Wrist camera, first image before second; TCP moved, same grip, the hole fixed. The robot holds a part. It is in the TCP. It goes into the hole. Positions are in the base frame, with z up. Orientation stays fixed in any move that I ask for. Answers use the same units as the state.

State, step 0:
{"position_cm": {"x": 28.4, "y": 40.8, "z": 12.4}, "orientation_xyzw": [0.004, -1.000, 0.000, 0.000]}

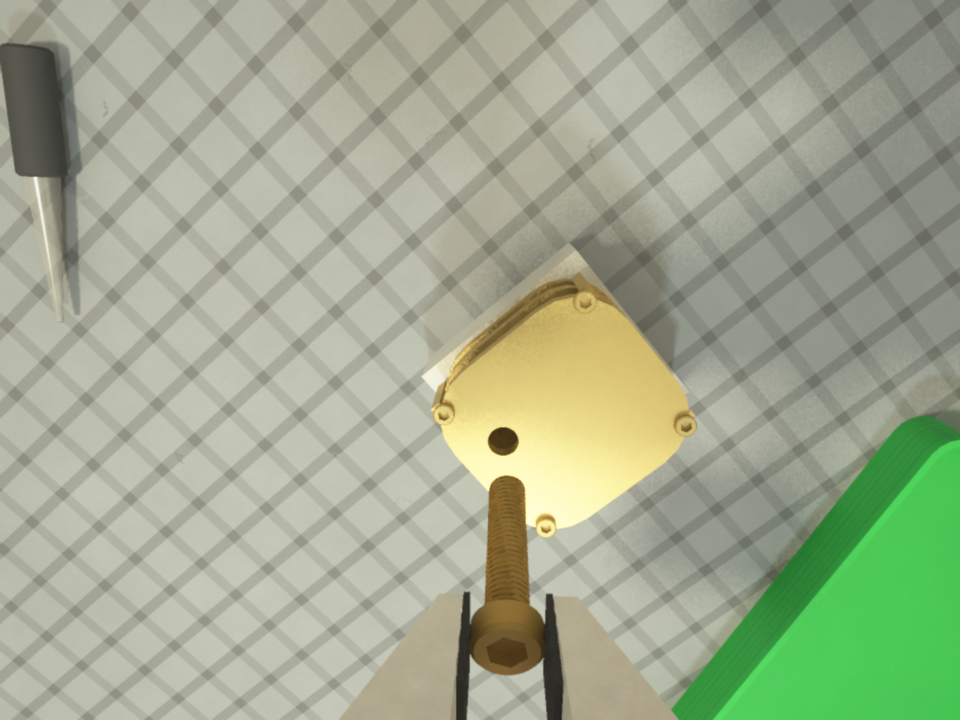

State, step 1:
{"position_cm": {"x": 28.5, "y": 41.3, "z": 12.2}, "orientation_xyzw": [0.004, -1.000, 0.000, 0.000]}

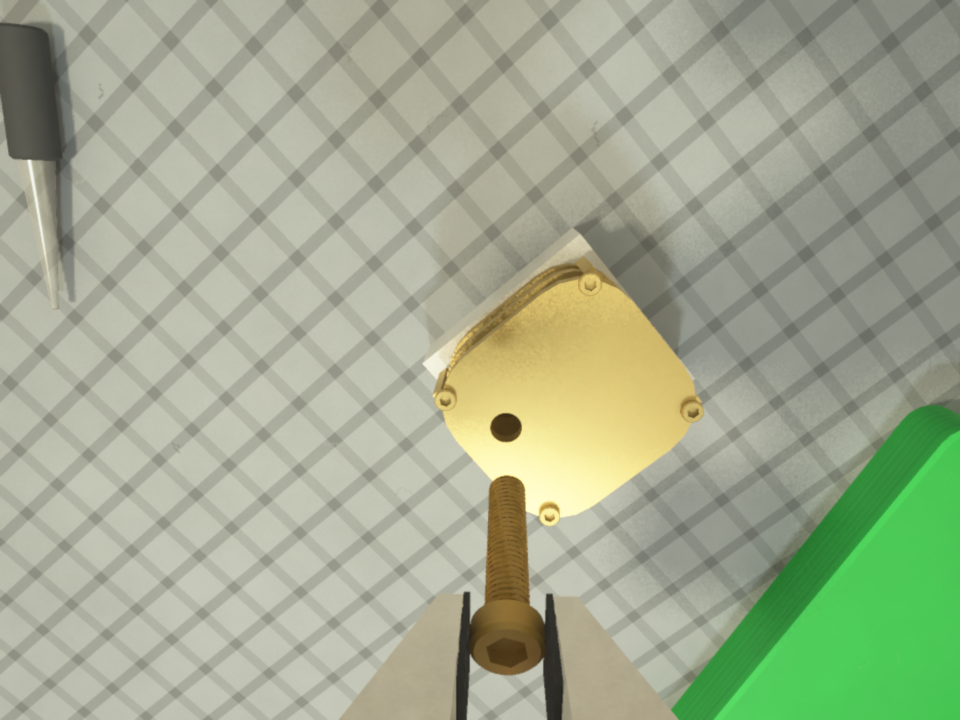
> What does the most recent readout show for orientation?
[0.004, -1.000, 0.000, 0.000]
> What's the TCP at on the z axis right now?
12.2 cm
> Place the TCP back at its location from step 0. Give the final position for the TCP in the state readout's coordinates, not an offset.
{"x": 28.4, "y": 40.8, "z": 12.4}
